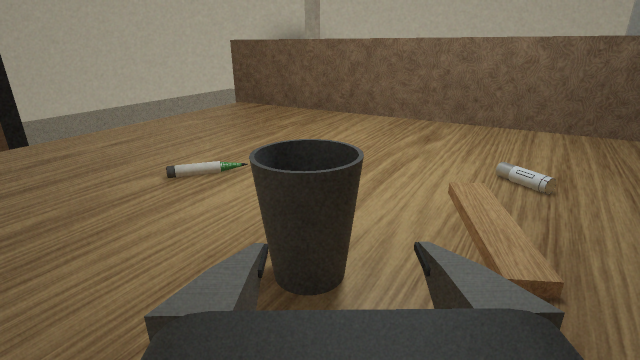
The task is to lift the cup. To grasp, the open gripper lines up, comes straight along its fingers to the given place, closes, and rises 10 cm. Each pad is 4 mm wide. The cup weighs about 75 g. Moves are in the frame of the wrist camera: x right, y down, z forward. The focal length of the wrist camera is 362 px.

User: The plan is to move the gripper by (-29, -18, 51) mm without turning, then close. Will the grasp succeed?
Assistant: No.
